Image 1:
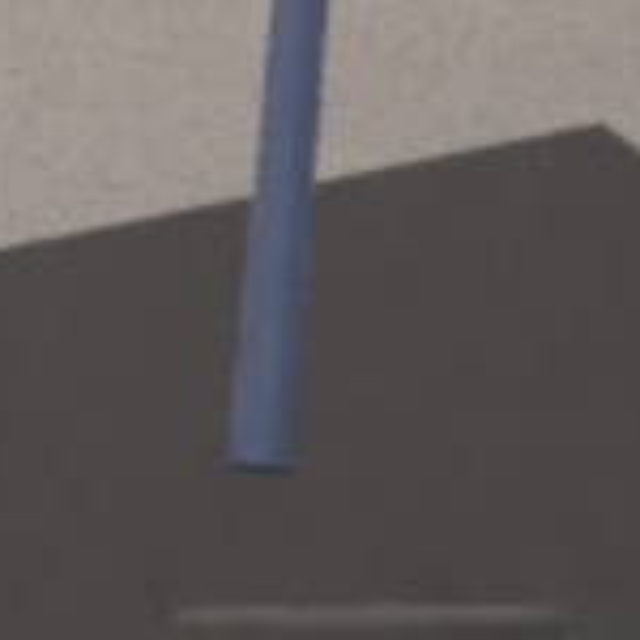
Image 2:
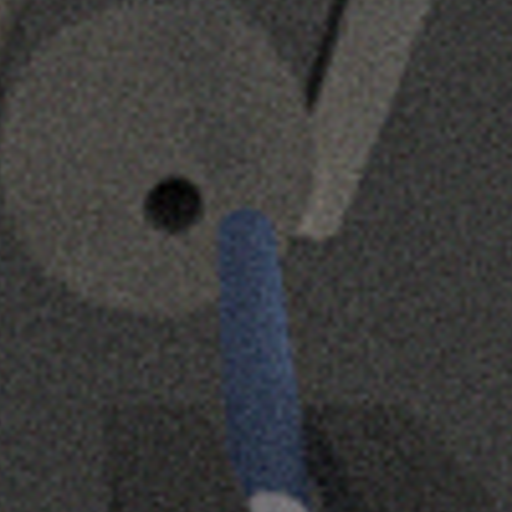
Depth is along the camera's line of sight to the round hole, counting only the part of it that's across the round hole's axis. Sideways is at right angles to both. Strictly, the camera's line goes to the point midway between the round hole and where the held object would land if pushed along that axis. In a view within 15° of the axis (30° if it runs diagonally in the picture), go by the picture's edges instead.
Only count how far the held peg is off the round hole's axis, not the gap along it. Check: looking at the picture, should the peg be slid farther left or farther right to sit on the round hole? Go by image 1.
Farther right
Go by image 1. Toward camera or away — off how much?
3 mm toward the camera.
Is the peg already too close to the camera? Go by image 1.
Yes
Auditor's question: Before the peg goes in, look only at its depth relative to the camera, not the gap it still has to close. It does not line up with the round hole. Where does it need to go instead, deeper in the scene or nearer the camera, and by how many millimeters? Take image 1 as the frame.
Deeper in the scene, 3 mm
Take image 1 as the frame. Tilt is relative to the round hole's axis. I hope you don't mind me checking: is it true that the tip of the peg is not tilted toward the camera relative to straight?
No
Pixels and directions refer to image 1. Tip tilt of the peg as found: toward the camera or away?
As found, the tip is tilted 4° toward the camera.
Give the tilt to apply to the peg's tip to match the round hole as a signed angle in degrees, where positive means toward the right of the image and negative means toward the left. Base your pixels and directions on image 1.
+7°
